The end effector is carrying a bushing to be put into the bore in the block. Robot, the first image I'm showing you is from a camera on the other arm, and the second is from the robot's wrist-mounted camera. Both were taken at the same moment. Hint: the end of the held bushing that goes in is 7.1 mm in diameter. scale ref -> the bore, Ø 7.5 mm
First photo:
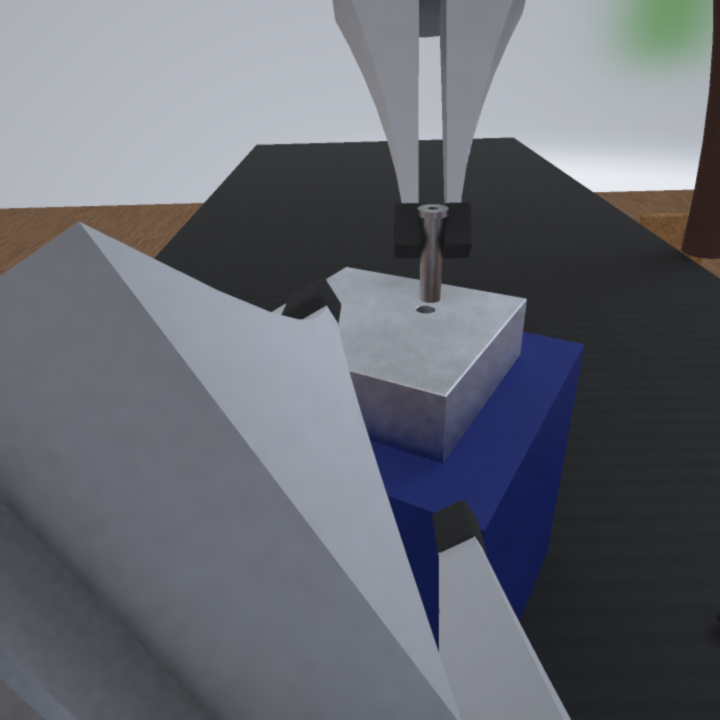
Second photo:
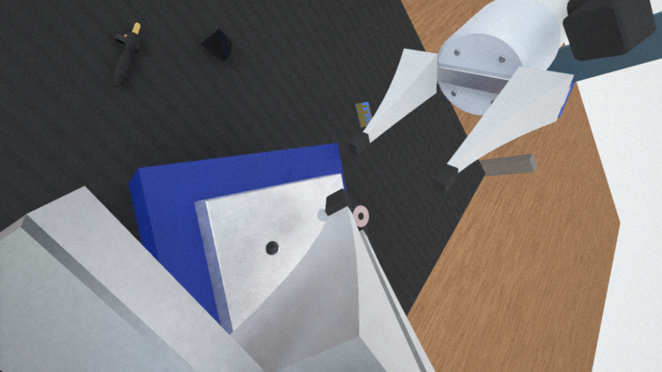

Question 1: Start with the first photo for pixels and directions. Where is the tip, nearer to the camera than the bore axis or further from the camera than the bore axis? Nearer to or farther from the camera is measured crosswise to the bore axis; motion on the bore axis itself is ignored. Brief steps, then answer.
The first photo: tip at (430, 298), bore at (425, 309)
The second photo: tip at (322, 214), bore at (272, 248)
Let g be the gap along the axis, d the offset away from the first photo's camera, and s the offset to the right in the first photo
s ≈ 1.4 mm
In the first photo it looks 3.5 mm out along the axis: 0.91 g + 0.4 d = 3.5
In the second photo it looks -22.9 mm across the axis (down is positive): 0.81 d - 0.59 s = -22.9
Solving: g = 15.8 mm, d = -27.3 mm
=> nearer
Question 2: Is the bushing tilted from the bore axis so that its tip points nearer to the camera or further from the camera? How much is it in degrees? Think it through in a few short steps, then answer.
If it were straight, the bushing would be seen about 67° from end-on
It's seen about 67° from end-on
Its rear end leans 67 - 67 = 0°
=> 0°
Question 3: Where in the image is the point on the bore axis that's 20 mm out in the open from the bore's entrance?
(427, 259)
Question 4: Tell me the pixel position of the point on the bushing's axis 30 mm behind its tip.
(433, 208)
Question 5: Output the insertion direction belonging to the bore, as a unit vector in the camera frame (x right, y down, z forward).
[0.03, 0.87, 0.49]
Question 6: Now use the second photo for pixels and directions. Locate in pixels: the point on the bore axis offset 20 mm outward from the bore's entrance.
(290, 252)
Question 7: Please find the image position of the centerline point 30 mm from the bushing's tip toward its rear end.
(360, 216)
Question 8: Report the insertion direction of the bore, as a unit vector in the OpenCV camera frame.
[-0.58, 0.06, 0.81]
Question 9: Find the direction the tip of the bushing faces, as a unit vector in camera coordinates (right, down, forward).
[-0.58, 0.06, 0.81]
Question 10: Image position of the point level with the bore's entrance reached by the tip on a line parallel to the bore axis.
(307, 214)
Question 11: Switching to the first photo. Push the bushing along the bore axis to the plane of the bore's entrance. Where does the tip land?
(428, 341)
